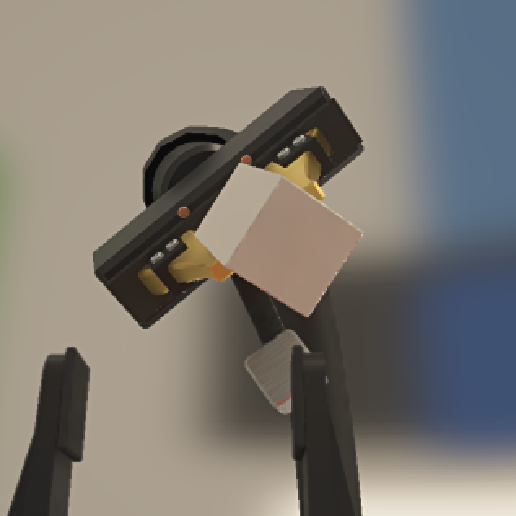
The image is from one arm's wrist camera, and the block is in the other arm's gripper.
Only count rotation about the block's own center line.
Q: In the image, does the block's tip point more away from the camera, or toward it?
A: Toward
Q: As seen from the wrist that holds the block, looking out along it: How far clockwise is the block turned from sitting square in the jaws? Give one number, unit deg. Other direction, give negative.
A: 19
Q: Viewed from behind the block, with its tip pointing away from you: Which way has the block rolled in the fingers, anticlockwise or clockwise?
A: Clockwise
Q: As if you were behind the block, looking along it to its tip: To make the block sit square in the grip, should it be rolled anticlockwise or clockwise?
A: Anticlockwise
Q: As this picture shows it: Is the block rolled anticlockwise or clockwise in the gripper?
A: Anticlockwise
